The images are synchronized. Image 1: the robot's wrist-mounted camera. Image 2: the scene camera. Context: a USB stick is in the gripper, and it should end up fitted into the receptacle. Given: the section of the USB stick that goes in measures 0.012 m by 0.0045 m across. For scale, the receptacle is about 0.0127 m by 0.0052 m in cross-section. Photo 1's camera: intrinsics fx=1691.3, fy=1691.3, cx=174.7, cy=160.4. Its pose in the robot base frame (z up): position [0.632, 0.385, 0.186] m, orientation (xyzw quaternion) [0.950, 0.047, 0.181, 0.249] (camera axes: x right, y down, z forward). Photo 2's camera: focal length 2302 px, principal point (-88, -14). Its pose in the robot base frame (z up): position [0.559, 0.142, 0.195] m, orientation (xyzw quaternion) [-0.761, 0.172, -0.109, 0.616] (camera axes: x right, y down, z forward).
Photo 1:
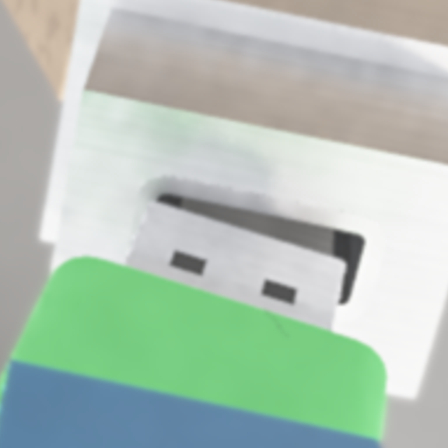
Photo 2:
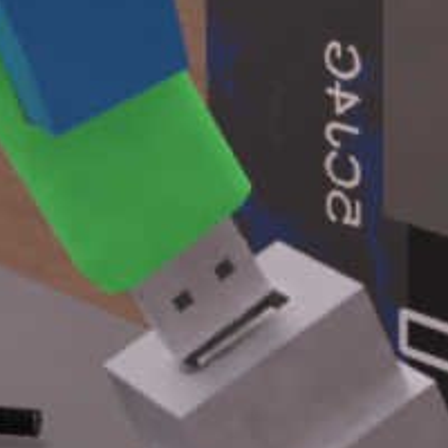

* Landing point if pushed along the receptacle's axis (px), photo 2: (224, 330)
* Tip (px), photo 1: (238, 260)
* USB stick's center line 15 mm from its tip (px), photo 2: (152, 208)
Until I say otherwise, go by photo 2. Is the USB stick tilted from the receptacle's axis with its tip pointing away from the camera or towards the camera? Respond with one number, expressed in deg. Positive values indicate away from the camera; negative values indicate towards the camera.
+2
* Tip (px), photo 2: (218, 318)
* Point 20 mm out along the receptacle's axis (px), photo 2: (155, 168)
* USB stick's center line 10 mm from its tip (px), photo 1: (210, 351)
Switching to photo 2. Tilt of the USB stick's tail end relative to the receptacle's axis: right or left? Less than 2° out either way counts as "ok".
Left
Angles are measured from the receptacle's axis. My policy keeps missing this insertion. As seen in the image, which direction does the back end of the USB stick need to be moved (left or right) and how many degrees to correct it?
Right, 5 degrees
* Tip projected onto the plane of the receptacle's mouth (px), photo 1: (239, 247)
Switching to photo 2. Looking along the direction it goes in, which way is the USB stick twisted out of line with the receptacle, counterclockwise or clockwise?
It's twisted 4° clockwise out of line.
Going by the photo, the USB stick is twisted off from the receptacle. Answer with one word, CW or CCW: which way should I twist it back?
CCW
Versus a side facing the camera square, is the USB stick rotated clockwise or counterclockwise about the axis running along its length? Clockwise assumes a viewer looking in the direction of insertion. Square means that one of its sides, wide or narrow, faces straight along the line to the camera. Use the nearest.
Counterclockwise
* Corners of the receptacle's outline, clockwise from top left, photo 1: (158, 190), (368, 234), (348, 307), (143, 264)
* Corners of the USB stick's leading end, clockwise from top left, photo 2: (162, 345), (253, 276), (274, 291), (182, 362)
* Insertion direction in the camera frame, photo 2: [0.42, 0.83, 0.35]
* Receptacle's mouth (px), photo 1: (254, 249)
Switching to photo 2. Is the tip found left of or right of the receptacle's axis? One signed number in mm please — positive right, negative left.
-0.8
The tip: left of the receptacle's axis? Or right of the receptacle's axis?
Left
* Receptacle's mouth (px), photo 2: (230, 325)
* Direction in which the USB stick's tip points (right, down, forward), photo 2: [0.49, 0.79, 0.38]
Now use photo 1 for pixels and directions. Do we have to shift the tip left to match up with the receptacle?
No
